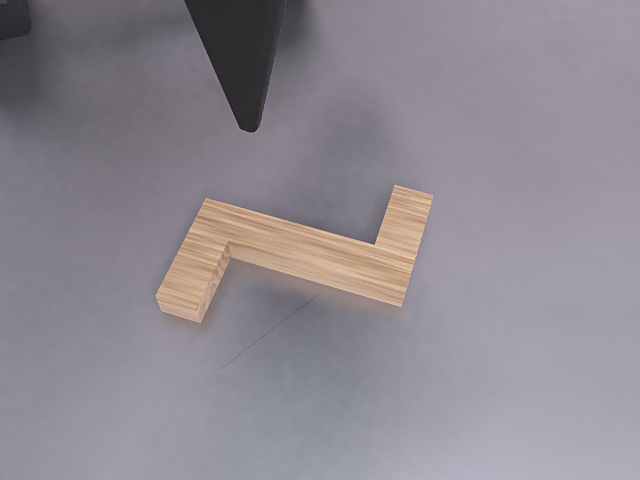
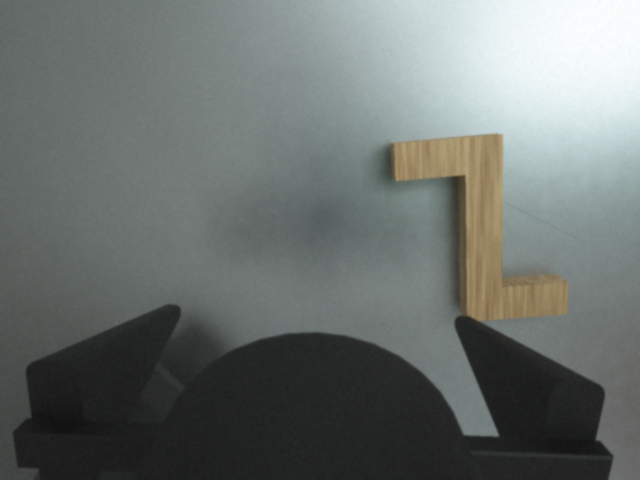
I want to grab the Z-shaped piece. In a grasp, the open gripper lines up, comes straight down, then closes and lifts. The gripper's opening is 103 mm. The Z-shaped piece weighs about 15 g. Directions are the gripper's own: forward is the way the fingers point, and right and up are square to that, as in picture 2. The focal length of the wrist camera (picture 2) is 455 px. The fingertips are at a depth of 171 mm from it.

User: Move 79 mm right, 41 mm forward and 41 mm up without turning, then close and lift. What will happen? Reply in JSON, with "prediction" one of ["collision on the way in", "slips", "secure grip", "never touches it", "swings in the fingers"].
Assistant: {"prediction": "secure grip"}

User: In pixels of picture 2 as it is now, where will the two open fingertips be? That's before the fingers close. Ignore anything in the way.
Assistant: [385, 195] and [619, 204]

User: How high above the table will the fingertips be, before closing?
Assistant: 4 mm

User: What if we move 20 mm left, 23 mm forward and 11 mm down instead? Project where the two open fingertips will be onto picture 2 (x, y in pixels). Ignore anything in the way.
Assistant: [151, 311] and [389, 321]
